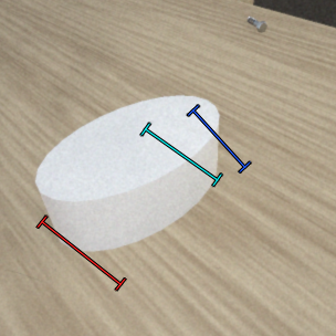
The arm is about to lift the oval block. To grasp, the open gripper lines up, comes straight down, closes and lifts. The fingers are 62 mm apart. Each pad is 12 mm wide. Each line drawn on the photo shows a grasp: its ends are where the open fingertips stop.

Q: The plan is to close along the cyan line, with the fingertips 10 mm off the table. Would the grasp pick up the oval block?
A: Yes
